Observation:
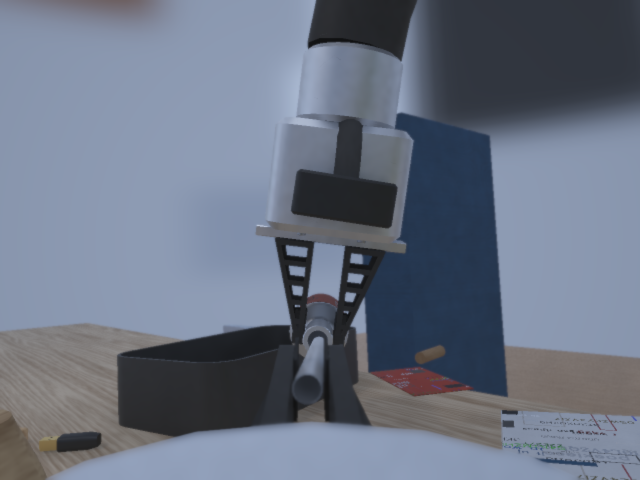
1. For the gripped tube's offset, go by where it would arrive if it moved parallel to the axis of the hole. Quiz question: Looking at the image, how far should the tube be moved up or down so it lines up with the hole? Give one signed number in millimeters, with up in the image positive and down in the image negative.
-3.5 mm
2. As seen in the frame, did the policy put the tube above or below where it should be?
Above
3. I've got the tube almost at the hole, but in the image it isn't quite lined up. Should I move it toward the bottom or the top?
bottom
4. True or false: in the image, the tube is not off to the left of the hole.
True
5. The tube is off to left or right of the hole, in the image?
Right
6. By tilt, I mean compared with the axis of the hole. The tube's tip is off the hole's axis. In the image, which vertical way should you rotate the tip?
Up
